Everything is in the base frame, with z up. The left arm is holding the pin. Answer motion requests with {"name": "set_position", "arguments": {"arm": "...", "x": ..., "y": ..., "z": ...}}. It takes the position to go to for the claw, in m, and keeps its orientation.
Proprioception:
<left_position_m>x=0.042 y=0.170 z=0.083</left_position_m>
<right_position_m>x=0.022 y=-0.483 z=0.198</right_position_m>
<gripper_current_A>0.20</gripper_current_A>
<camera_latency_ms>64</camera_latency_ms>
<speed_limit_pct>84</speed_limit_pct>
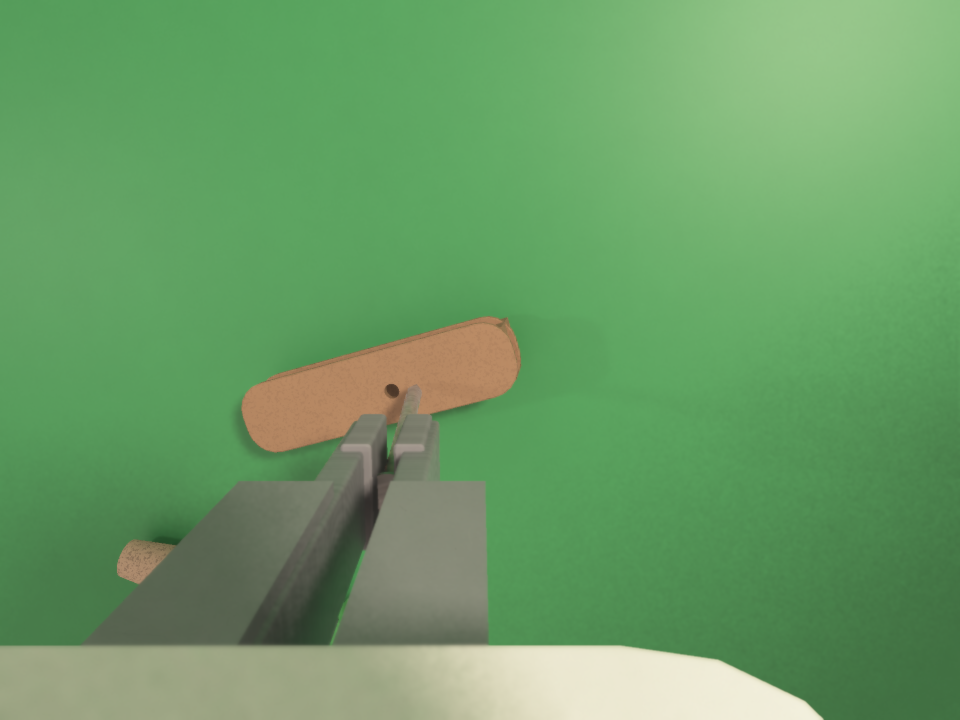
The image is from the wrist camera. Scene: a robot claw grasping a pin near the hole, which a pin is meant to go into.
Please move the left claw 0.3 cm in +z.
{"name": "set_position", "arguments": {"arm": "left", "x": 0.042, "y": 0.170, "z": 0.086}}
